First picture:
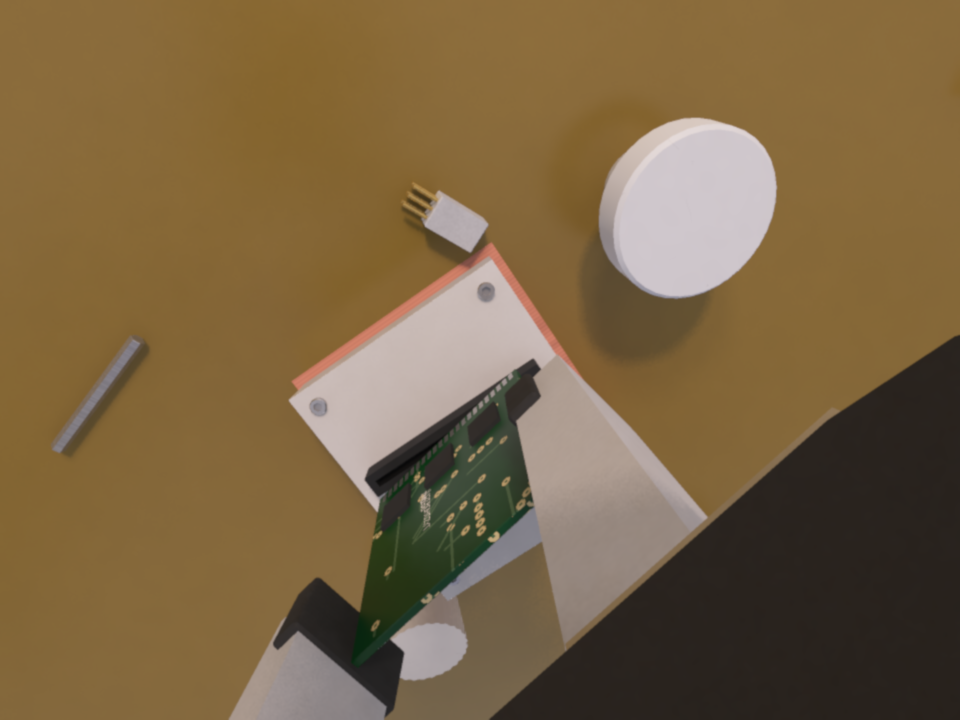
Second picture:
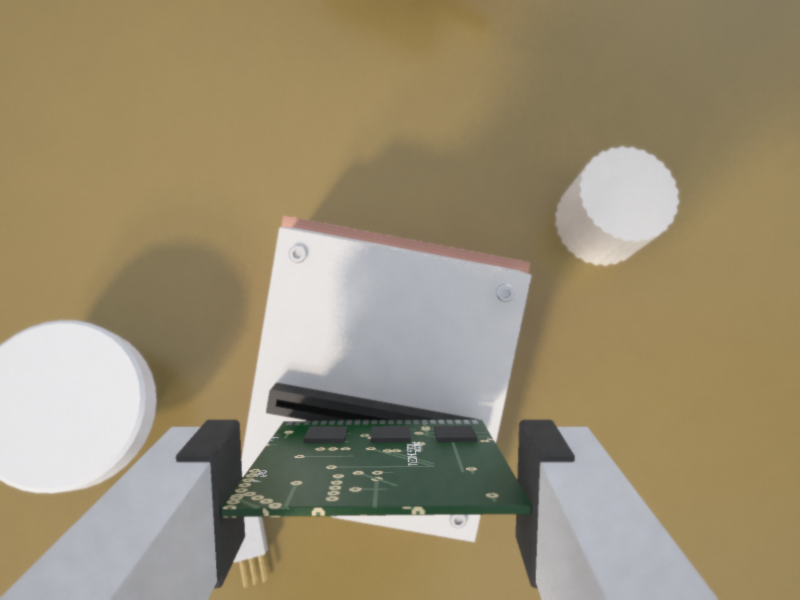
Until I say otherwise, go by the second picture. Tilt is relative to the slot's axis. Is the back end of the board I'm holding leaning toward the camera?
Yes.
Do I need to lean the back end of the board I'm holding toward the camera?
No.
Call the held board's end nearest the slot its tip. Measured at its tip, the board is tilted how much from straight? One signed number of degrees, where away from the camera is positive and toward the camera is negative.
+4°
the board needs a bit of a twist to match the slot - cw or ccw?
cw
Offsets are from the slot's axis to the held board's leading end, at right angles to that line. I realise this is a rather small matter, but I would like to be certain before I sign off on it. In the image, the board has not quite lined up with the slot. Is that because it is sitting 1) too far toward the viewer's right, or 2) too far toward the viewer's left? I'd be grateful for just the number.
1
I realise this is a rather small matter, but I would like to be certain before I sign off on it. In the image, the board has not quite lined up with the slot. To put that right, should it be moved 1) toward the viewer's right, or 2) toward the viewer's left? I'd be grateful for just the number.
2
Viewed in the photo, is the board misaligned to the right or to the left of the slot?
Right
